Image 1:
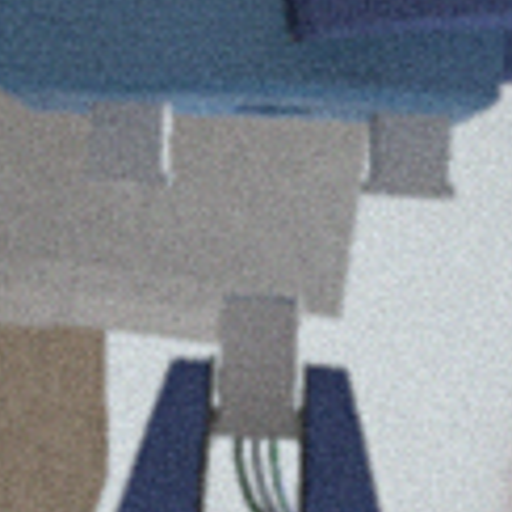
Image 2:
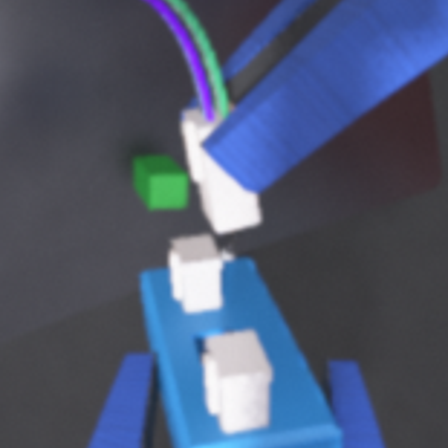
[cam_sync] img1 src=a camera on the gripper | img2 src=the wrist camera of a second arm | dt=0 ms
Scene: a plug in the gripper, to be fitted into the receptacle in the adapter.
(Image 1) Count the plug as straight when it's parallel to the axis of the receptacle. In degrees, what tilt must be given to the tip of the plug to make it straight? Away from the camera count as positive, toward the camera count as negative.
+7°
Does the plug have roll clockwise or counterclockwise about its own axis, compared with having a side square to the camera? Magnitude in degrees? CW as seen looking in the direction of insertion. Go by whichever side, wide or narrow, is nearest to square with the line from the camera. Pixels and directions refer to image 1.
0°
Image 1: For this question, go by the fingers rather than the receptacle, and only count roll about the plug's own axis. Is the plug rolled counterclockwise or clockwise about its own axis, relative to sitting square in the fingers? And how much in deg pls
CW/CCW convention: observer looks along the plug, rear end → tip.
0°
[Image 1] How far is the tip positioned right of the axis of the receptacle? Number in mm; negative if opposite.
-0.3
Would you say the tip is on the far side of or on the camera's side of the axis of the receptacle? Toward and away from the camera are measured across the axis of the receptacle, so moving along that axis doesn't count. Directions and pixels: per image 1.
Camera's side
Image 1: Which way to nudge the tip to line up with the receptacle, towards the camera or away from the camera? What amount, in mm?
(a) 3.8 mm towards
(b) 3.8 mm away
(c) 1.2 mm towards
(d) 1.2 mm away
b
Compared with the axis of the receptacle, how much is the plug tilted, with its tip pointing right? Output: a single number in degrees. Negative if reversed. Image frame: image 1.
0
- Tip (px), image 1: (261, 298)
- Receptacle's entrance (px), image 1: (271, 110)
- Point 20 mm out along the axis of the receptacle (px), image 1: (265, 254)
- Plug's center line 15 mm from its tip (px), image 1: (256, 406)
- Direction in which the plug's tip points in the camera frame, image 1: [0.04, -0.96, -0.28]
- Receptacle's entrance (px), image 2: (217, 346)
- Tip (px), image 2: (231, 216)
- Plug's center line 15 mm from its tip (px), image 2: (218, 135)
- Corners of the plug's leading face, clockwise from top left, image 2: (204, 210), (244, 201), (261, 223), (217, 233)
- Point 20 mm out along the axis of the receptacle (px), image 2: (211, 250)
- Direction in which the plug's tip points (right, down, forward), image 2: [0.14, 0.77, 0.62]
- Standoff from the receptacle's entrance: 25.8 mm
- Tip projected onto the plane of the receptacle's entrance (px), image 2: (236, 341)
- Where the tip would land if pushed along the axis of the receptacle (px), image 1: (268, 106)
